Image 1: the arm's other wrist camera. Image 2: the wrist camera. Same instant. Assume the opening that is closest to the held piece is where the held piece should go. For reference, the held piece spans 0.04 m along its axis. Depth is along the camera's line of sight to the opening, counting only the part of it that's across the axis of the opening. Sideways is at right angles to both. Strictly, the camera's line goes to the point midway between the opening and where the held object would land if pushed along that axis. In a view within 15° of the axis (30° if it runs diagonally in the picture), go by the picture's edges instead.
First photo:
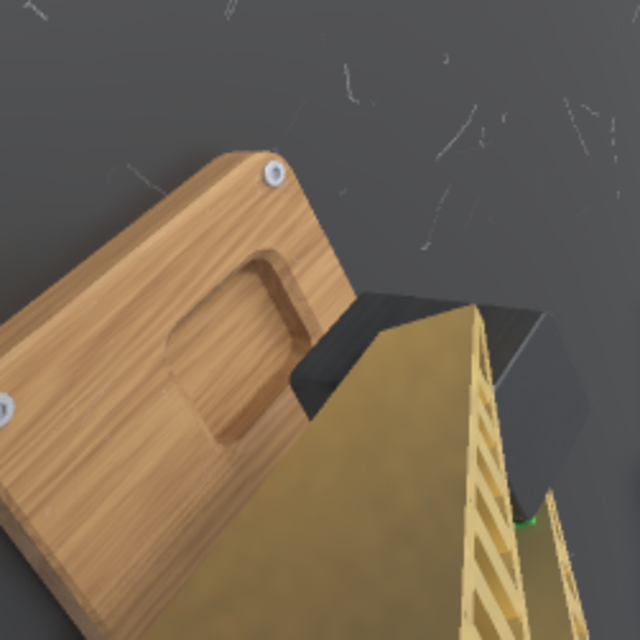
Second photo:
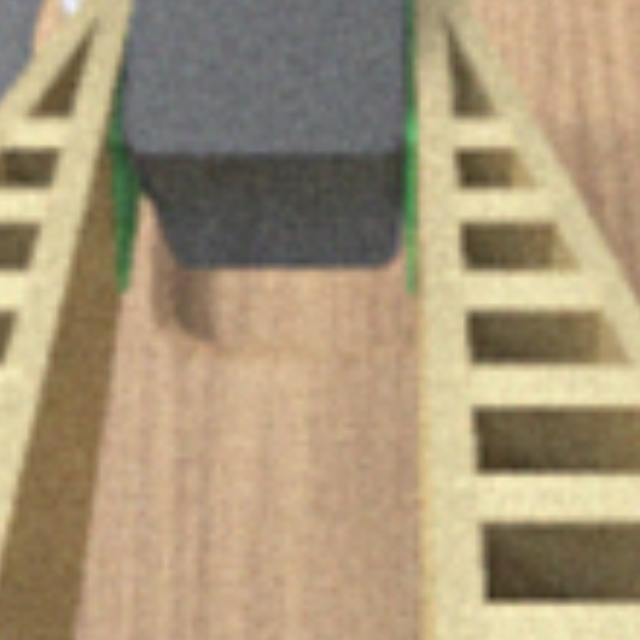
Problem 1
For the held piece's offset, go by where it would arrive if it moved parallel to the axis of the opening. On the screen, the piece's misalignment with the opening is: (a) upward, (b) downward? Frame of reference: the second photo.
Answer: (b) downward
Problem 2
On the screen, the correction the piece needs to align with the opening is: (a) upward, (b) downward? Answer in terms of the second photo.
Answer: (a) upward
